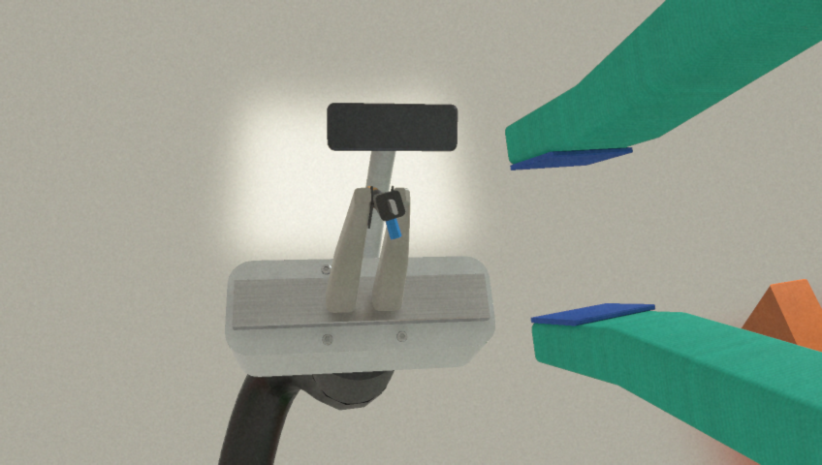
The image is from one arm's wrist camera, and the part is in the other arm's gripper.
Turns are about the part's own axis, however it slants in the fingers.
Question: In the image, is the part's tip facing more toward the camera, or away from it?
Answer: Toward

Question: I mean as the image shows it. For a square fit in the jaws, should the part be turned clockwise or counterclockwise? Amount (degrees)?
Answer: Clockwise, 17 degrees

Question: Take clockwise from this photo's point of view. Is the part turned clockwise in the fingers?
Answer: No
